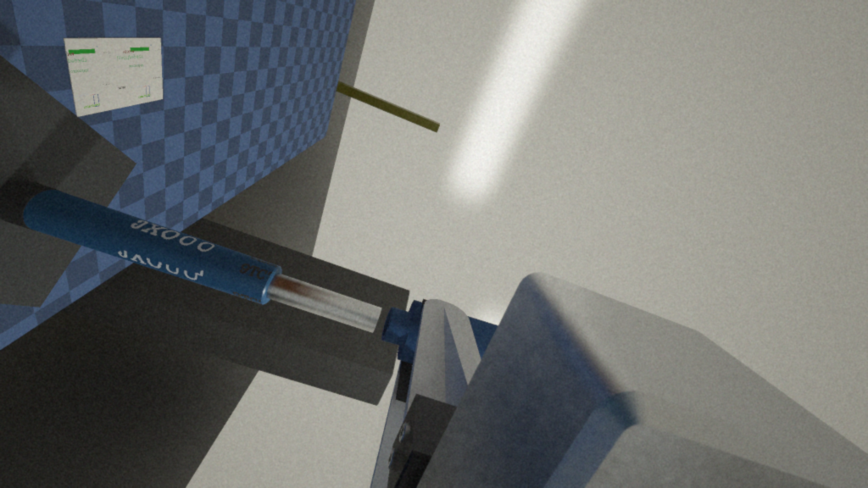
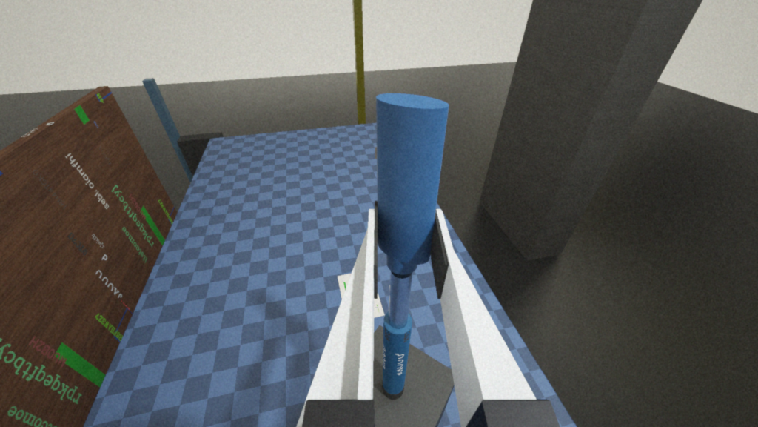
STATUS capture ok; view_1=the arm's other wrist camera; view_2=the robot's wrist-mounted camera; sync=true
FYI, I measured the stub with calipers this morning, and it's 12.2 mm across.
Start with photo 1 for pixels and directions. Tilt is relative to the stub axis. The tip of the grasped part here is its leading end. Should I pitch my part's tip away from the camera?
Yes.
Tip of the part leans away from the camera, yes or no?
No
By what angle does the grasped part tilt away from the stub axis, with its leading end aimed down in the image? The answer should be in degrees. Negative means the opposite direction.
2
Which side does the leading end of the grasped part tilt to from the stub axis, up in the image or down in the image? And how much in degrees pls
down, 2°
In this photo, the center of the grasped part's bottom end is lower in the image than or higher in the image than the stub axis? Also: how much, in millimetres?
0.0 mm
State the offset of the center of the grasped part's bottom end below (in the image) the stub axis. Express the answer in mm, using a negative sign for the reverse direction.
0.0
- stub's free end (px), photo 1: (377, 320)
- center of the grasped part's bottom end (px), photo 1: (386, 323)
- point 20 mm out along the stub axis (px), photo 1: (416, 333)
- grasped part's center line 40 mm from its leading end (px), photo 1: (462, 345)
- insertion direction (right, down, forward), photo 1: [-0.93, -0.34, -0.12]
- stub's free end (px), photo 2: (401, 269)
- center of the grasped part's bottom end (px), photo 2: (402, 263)
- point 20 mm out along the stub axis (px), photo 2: (403, 243)
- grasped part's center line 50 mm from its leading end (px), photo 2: (406, 181)
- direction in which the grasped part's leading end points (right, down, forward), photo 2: [0.01, 0.82, 0.58]
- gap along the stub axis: 4.9 mm
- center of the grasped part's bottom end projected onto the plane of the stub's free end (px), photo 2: (401, 269)
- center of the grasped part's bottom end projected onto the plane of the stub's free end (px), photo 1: (377, 320)
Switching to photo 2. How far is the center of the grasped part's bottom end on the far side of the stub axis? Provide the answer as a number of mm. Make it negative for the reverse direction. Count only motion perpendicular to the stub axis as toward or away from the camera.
0.0
